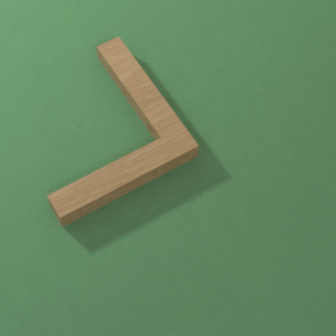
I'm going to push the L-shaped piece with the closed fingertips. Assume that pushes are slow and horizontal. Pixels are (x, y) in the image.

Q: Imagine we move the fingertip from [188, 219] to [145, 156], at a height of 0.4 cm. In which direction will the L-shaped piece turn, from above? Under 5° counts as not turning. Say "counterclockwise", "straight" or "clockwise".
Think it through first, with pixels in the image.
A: In the image, it goes mostly up.
The center of mass is at [131, 134].
The push's line passes through the center of mass.
Pushing up, through the center of mass, slides it with almost no turn.
Answer: straight
